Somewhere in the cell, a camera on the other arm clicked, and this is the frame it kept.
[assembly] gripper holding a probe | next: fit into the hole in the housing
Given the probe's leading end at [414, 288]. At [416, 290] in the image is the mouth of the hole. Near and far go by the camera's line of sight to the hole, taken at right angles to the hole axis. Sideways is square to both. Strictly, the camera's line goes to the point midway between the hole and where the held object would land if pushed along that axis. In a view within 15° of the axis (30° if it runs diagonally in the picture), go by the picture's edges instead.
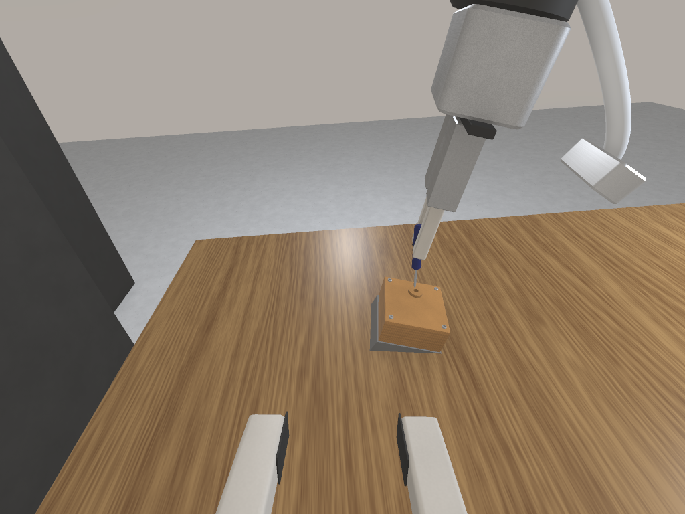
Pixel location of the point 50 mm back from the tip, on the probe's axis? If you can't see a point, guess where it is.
[417, 247]
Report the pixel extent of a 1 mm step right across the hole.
1.0
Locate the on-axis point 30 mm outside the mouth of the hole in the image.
[425, 268]
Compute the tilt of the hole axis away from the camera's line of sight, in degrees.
52°
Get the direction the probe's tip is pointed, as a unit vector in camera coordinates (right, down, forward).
[0.06, 0.83, 0.55]
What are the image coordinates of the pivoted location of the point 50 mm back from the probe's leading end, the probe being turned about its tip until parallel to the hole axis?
[429, 249]
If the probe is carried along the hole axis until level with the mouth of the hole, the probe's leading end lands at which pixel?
[414, 288]
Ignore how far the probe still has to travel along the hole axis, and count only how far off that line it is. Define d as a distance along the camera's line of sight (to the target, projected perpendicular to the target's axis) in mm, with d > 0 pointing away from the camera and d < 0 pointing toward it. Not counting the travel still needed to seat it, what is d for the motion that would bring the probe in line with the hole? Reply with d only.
-2.9
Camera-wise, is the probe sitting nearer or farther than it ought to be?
farther
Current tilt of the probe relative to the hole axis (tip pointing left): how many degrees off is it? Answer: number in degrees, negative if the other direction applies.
-13
